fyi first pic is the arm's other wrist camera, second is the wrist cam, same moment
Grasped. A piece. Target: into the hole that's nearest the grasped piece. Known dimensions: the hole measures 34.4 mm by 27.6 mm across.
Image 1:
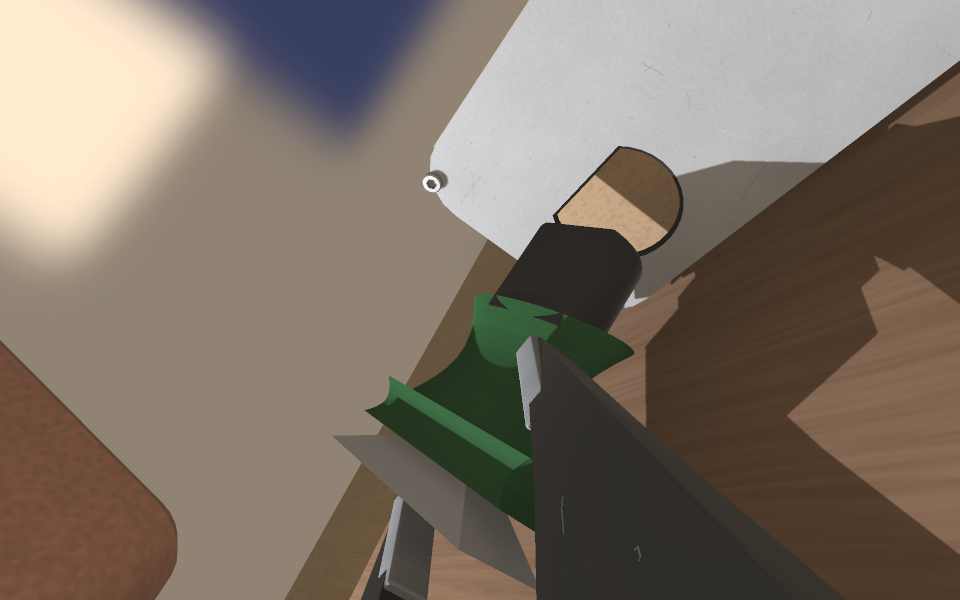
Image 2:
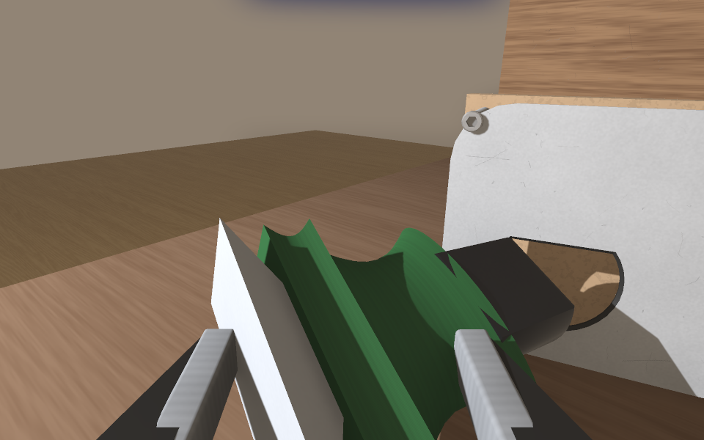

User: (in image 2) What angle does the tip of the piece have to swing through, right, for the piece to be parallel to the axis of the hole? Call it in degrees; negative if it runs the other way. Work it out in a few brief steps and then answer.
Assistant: Tip at (524, 288)
50 mm back along its center line: (385, 335)
If it were straight, that would be at (513, 407)
The difference has a component of 136.5 px left
At about 4.9 px/mm, that's 136.5 / 4.9 = 27.9 mm
Its rear end leans asin(27.9 / 50) = 34° that way, so its tip points right
So: -34

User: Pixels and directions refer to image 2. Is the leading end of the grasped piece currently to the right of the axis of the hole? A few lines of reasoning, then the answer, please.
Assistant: Tip at (524, 288), hole at (554, 278)
Gap along the axis ≈ 10.7 mm
Pushed straight in, it lands at (526, 273)
Its miss has a component of 27.9 px left
Scale that way ≈ 3.56 px/mm
Offset = 27.9 / 3.56 = 7.8 mm
So: No

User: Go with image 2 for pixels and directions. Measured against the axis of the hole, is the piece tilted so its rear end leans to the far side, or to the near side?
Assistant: Near side

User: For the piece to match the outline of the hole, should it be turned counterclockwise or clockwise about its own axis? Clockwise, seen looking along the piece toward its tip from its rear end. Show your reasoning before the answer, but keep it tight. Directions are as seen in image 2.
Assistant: Across its tip, its midline runs from (492, 251) to (562, 331)
Matched to the hole, that would run from (485, 269) to (573, 312)
So it's rolled about 28° clockwise
So: Counterclockwise

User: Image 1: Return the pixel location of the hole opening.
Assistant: (615, 207)

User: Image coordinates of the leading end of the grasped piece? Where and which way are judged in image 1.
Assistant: (592, 245)

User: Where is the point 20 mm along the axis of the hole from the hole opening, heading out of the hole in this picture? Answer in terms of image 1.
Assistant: (608, 246)

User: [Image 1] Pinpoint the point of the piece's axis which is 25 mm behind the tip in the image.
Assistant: (545, 318)

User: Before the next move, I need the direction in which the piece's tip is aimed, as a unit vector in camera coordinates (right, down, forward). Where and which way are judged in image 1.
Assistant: [0.55, -0.80, 0.24]

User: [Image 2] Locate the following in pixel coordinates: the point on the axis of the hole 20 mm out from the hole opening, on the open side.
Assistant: (555, 310)

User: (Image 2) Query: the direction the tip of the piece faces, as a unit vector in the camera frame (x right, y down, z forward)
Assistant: [0.85, -0.13, 0.51]

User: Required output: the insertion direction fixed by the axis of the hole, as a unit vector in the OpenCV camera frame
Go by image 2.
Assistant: [0.40, -0.30, 0.87]

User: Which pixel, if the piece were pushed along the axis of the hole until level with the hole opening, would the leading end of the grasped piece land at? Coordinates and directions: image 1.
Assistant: (597, 225)

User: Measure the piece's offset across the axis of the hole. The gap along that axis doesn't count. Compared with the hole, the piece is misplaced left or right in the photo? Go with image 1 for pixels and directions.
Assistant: Left

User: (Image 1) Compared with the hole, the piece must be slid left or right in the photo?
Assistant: Right
